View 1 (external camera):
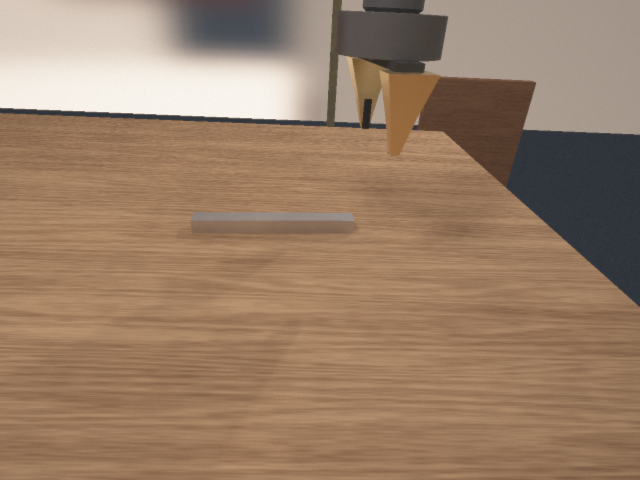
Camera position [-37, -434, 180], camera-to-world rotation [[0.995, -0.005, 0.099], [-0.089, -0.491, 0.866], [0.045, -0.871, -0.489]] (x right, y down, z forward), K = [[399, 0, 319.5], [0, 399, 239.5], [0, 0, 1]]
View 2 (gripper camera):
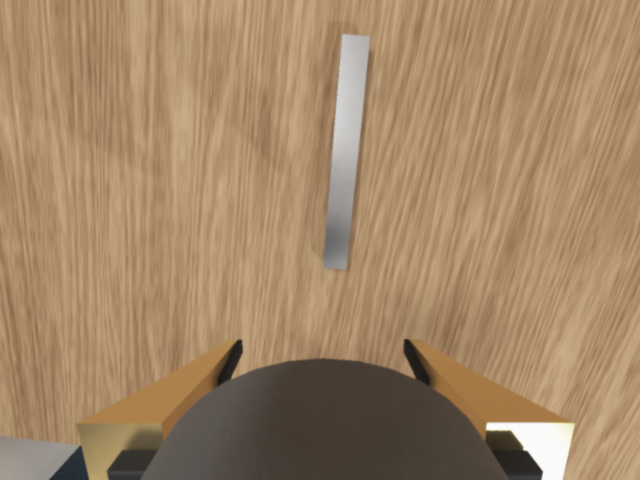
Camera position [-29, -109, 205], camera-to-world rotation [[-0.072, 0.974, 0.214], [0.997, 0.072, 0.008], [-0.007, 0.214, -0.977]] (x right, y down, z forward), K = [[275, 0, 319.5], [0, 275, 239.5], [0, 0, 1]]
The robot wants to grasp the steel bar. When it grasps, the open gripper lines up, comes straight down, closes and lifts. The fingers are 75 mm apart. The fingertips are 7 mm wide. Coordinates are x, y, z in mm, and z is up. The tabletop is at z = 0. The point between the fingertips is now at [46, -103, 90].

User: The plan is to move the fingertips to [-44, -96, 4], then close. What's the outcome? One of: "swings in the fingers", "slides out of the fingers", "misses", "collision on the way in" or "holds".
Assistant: holds
